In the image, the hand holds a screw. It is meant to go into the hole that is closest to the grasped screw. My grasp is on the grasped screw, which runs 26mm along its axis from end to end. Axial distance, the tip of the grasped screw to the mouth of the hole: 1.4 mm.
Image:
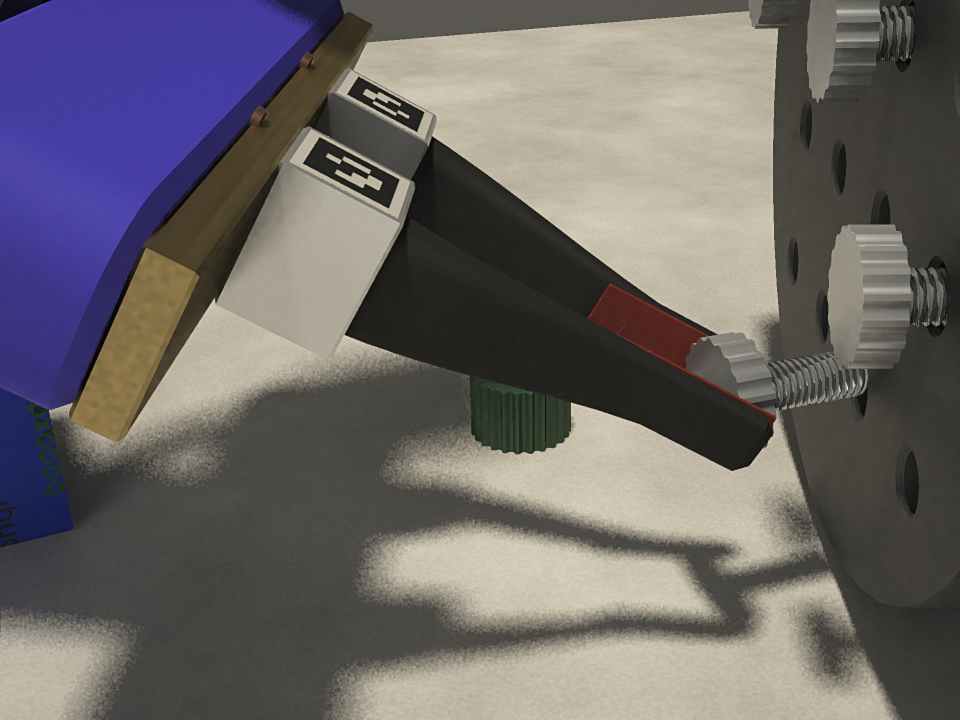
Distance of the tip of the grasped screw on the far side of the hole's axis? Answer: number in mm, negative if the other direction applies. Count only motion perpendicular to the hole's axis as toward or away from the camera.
-3.6
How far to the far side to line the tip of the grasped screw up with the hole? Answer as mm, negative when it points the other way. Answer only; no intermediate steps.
+3.6
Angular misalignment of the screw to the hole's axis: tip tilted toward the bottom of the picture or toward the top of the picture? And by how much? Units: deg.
9 deg up
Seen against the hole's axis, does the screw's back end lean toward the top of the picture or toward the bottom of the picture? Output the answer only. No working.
Down
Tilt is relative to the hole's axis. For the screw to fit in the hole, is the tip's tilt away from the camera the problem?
Yes
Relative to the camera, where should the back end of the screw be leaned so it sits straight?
Away from the camera
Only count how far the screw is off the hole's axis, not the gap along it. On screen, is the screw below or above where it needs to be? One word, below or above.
above
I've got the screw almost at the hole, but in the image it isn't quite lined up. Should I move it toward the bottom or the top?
bottom
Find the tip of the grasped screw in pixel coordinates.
(855, 371)
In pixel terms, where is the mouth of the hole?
(858, 389)
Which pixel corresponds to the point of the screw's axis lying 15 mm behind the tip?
(773, 386)
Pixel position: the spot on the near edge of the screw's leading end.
(869, 370)
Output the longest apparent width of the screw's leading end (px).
47
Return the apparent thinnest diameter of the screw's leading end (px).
26
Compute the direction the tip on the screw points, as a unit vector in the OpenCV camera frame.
[0.95, -0.16, 0.26]
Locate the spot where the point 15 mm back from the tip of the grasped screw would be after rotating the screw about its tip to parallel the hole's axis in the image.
(762, 371)
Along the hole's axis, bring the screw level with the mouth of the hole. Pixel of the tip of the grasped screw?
(864, 371)
